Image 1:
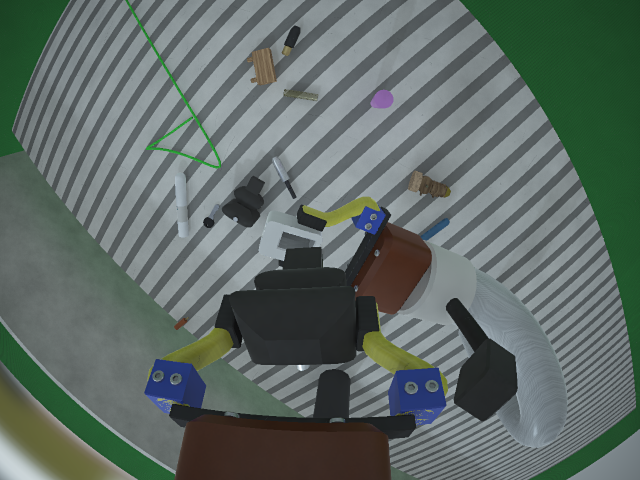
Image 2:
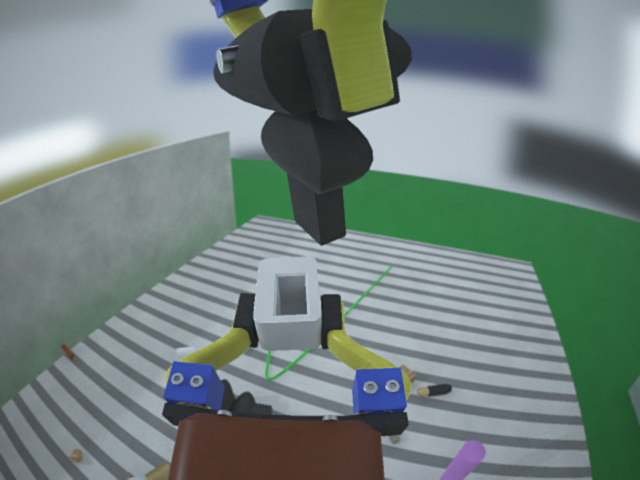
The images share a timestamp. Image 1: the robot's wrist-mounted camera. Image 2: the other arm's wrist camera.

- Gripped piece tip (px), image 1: (304, 254)
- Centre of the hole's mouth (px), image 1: (296, 244)
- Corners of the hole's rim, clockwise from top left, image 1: (283, 232), (315, 241), (309, 256), (277, 247)
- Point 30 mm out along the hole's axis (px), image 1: (296, 267)
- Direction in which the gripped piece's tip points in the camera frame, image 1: [0.02, -0.53, 0.85]
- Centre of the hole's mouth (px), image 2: (291, 292)
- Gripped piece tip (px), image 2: (319, 229)
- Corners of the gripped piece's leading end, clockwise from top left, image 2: (296, 222), (317, 215), (345, 236), (321, 246)
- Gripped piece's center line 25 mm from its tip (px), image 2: (311, 164)
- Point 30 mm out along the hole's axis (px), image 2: (286, 235)
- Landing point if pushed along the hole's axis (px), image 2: (319, 293)
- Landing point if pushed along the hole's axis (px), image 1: (303, 230)
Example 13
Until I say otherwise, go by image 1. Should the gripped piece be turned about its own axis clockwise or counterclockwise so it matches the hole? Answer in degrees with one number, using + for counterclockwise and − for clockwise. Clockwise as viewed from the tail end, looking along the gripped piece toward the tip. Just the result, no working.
-25
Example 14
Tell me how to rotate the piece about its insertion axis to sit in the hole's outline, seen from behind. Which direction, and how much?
Clockwise, 25 degrees
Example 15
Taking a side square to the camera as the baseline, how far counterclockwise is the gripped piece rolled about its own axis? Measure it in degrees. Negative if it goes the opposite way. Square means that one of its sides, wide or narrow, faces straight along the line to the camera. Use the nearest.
12
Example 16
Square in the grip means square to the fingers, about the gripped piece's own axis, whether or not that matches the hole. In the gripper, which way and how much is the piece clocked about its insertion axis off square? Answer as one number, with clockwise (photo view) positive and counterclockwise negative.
-4°
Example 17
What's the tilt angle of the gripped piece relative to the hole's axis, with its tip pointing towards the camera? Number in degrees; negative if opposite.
5
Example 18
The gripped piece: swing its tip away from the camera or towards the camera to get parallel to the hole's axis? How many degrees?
5° away
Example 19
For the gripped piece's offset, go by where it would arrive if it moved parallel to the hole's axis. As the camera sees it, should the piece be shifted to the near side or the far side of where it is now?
the far side
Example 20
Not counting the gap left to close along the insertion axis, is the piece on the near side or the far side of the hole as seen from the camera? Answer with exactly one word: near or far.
near
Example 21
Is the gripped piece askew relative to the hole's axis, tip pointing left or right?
Right
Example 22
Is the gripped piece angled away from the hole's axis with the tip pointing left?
No
